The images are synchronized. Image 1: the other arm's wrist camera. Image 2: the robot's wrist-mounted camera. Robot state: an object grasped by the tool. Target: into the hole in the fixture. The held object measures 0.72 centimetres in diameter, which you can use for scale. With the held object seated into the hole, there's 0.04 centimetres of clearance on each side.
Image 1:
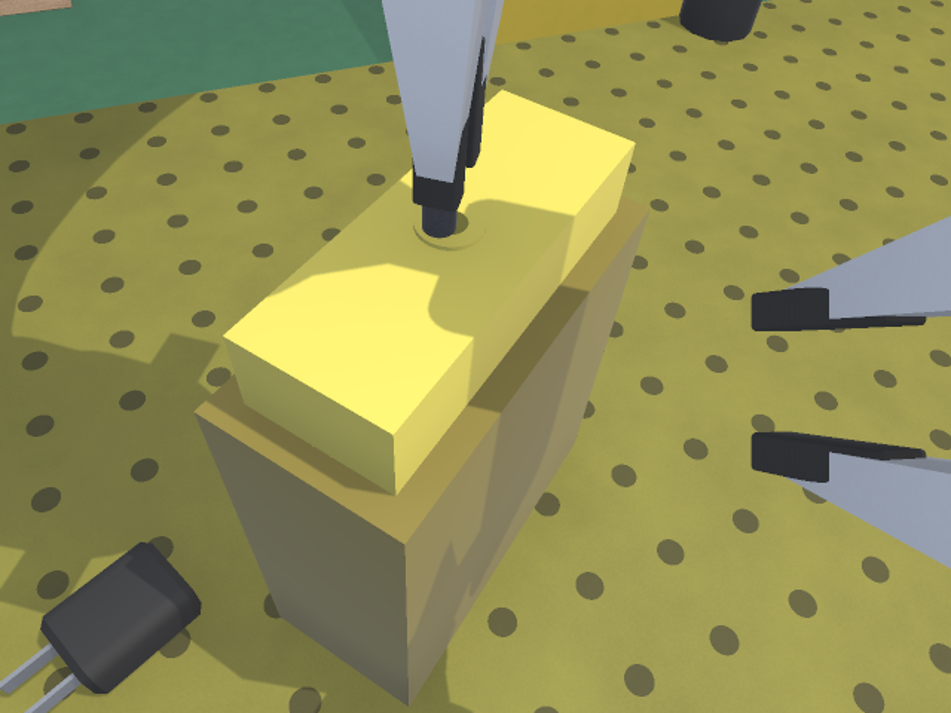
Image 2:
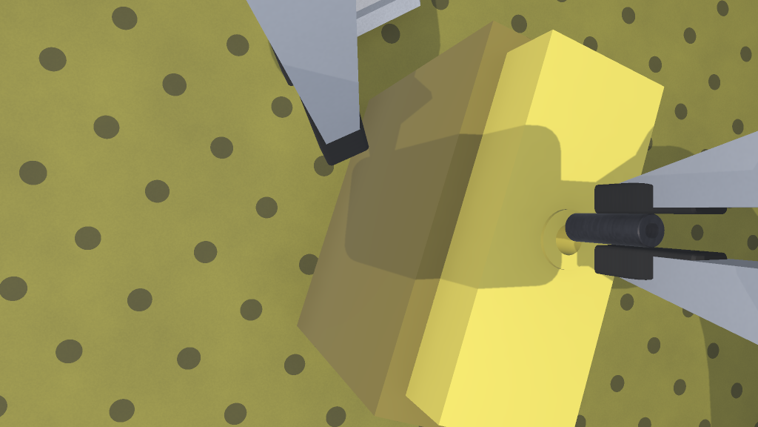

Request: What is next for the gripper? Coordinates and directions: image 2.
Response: Shift the object 3 mm down in the image and 1 mm toward the camera. Then push it straight in.
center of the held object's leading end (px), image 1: (438, 226)
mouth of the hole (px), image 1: (450, 222)
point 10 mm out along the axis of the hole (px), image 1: (451, 184)
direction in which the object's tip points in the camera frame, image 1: [-0.07, 0.62, 0.78]
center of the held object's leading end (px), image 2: (577, 227)
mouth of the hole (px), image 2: (569, 239)
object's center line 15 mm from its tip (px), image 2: (619, 229)
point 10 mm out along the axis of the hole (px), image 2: (595, 241)
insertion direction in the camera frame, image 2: [-0.32, 0.00, 0.95]
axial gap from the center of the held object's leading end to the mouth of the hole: 1 mm
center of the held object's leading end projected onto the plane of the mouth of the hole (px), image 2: (574, 227)
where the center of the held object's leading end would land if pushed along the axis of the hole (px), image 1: (438, 230)
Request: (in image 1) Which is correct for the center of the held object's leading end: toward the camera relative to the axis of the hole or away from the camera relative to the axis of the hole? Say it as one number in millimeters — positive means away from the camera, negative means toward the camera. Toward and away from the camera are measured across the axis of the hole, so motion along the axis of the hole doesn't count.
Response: -3
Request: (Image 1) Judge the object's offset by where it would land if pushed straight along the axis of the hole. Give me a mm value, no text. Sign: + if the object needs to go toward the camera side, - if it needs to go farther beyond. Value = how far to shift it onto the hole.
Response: -3
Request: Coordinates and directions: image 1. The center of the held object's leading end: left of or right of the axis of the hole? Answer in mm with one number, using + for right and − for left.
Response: -2
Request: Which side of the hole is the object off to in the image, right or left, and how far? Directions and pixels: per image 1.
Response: Left, 2 mm
